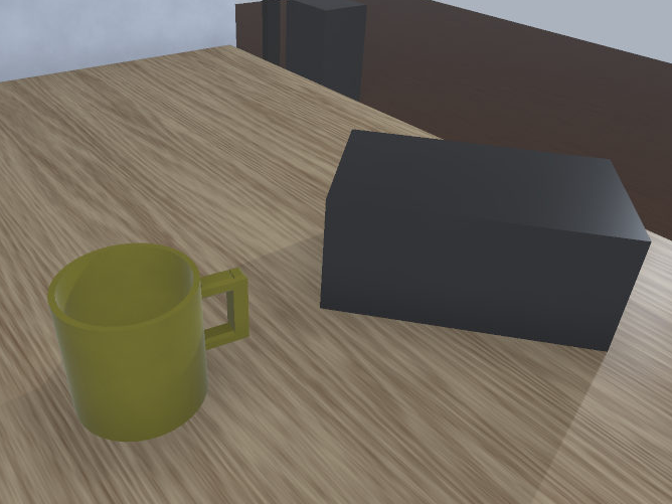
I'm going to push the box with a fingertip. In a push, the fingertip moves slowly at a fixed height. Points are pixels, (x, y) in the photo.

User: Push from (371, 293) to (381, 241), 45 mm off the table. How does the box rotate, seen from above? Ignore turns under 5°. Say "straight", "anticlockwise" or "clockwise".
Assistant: clockwise

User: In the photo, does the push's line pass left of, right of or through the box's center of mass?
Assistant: Left of it

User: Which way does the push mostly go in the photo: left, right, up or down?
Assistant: up
